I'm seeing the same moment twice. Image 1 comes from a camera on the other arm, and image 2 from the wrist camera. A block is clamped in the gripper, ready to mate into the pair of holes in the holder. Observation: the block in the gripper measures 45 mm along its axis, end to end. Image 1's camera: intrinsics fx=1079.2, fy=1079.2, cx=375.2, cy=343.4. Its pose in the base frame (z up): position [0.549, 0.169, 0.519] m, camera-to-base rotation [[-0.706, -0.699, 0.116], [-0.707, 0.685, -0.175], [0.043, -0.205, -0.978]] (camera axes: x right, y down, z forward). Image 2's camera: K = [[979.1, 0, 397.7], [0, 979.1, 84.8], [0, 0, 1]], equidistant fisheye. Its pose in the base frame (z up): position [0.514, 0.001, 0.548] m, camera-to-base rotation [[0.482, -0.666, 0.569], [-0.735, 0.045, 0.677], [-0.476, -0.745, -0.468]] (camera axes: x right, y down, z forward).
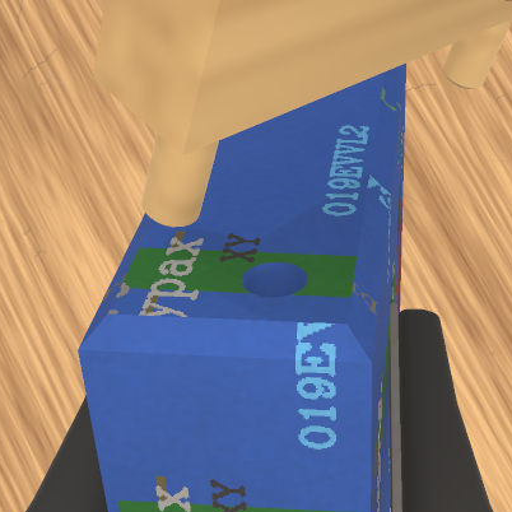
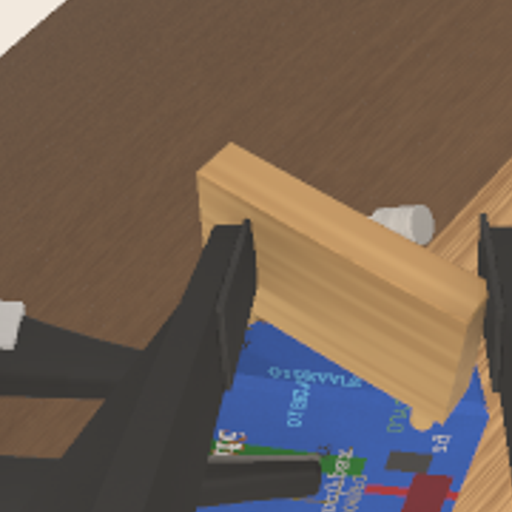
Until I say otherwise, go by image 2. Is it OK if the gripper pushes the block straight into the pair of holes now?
Not yet. Swing the block's rear end 6° to the right and 20° away from the viewer, pivoting on its leading end. Twist it 35° anticlockwise, as seen from its rear end. Move the block 2.3 mm to the left and 2.2 mm away from the viewer. Then guide it straight in.

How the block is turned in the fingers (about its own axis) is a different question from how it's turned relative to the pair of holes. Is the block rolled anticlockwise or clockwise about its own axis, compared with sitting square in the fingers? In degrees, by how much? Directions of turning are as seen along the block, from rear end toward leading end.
32° clockwise

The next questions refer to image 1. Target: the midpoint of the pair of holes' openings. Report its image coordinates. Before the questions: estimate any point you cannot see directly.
[306, 159]

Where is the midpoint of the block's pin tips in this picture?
[335, 136]

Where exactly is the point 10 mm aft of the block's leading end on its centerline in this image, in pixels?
[368, 46]

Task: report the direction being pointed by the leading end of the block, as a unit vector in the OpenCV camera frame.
[-0.31, 0.65, 0.69]

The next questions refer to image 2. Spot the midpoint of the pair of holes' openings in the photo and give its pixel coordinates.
[320, 365]

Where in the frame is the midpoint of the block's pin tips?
[331, 368]

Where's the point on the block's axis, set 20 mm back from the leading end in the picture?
[334, 311]

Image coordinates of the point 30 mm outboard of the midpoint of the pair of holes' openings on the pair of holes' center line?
[351, 243]

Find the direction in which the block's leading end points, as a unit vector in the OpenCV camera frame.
[-0.08, 0.74, 0.66]

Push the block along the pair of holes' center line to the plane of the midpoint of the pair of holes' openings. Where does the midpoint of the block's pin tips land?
[329, 374]

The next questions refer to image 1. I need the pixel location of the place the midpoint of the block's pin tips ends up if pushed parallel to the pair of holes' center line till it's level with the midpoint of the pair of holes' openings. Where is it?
[336, 152]

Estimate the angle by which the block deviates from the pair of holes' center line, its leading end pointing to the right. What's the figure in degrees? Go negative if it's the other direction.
-17
